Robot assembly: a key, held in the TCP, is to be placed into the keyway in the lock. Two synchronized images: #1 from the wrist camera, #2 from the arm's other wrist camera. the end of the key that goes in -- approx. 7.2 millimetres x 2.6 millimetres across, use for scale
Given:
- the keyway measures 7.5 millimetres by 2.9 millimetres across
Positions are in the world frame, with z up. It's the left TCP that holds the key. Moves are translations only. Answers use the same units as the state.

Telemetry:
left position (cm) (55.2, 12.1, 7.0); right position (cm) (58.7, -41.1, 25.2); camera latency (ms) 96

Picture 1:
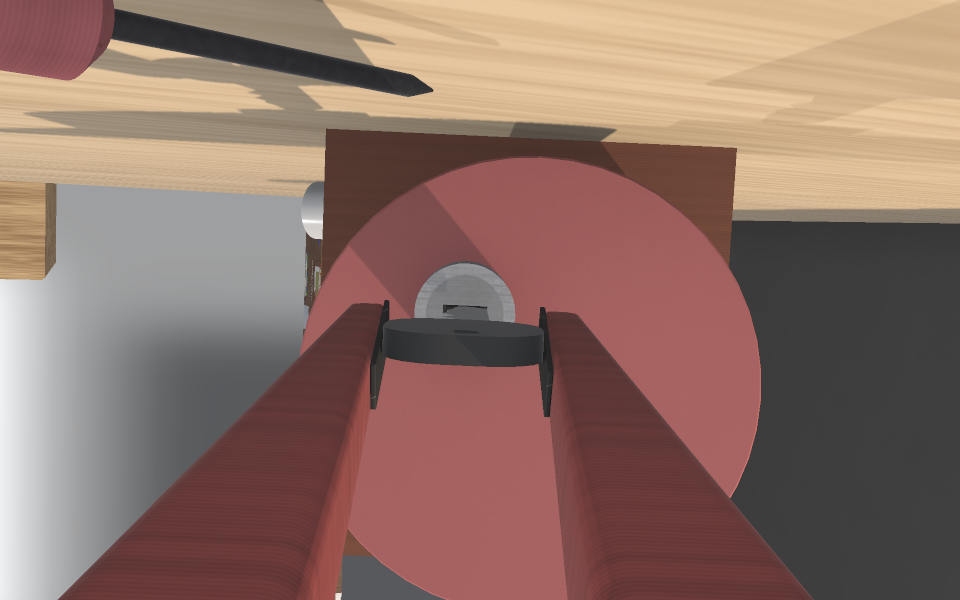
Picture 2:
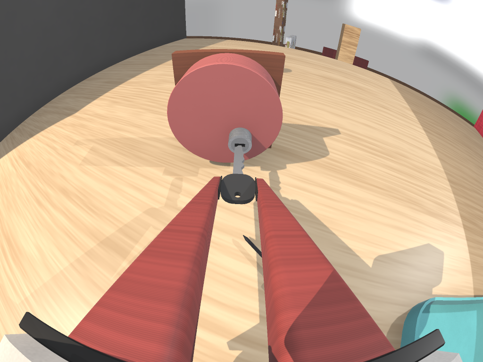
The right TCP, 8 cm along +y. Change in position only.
(0.0, 8.0, 0.0)
